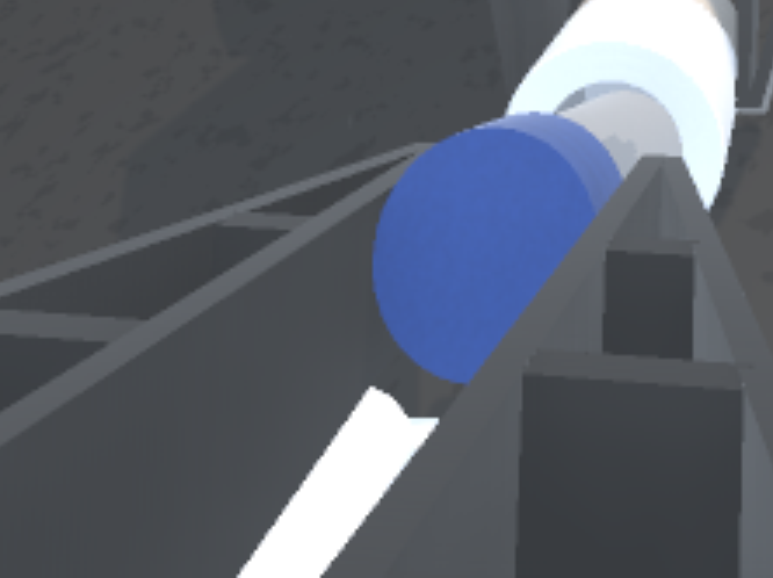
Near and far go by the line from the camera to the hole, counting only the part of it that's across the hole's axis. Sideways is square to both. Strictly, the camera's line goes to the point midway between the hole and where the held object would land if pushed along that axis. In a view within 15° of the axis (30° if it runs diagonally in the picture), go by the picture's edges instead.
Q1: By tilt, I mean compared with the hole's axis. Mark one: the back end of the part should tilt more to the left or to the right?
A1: right
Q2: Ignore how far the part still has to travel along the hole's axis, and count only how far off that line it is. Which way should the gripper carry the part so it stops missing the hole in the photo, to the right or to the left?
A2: It should carry it to the left.
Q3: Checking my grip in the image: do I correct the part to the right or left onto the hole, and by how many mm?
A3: Left, 1.8 mm
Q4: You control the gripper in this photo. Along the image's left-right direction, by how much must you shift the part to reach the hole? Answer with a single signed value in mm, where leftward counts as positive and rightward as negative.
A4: +1.8 mm
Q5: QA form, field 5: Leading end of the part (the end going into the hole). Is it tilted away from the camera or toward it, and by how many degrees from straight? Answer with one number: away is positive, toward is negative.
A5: 15.5°
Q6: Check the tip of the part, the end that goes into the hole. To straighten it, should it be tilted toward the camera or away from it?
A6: Toward the camera
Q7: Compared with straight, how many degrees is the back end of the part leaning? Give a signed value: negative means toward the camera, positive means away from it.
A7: -15.5°
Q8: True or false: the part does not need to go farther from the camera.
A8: False
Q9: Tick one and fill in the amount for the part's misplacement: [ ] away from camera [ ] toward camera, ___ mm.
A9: Toward camera, 2.5 mm
